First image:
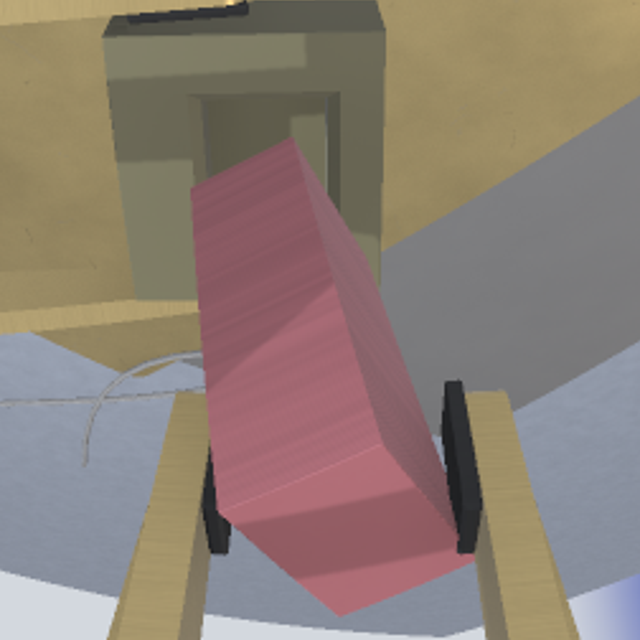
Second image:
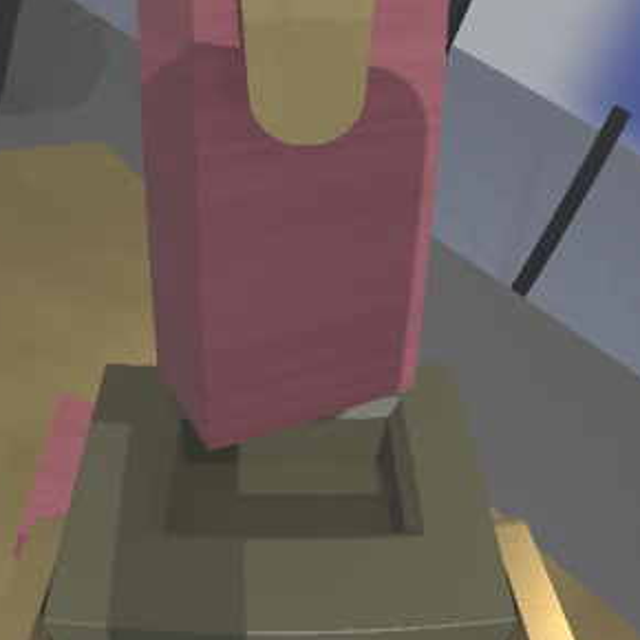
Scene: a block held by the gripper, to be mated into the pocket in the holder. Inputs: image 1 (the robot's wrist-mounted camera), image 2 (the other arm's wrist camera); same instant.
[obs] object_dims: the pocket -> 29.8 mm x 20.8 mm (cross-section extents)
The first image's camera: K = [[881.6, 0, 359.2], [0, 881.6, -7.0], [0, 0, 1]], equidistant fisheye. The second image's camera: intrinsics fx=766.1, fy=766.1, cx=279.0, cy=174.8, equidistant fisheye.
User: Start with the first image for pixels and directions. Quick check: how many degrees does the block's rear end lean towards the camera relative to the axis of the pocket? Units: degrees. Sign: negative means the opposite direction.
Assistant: 0
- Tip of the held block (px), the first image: [281, 224]
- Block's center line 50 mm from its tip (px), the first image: [339, 468]
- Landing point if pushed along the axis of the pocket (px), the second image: [282, 451]
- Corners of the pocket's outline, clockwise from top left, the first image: [200, 105], [327, 102], [329, 252], [212, 255]
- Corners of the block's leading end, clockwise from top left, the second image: [157, 366], [341, 321], [413, 388], [208, 451]
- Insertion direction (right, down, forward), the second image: [0.00, 0.89, 0.46]
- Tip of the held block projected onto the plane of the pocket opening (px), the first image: [281, 181]
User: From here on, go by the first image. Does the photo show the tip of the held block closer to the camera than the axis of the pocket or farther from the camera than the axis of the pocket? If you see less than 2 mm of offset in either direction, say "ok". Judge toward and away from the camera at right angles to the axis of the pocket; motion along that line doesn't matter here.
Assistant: ok
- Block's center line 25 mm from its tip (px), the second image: [286, 188]
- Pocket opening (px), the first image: [267, 182]
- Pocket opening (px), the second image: [284, 464]
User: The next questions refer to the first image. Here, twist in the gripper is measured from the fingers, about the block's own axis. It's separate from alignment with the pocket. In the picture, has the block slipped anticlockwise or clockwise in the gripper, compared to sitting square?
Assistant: anticlockwise
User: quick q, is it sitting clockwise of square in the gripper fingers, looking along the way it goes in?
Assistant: no
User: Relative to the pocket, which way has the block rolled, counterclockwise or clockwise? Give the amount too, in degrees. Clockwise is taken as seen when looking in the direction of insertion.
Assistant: Counterclockwise, 26 degrees
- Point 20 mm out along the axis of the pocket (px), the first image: [266, 251]
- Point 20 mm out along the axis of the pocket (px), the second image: [285, 349]
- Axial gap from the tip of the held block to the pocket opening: 13.2 mm
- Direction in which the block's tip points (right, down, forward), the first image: [-0.20, -0.33, 0.92]
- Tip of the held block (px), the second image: [283, 379]
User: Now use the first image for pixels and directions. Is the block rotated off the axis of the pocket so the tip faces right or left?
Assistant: Left
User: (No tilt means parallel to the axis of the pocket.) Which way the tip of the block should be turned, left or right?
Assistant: It should be turned to the right.
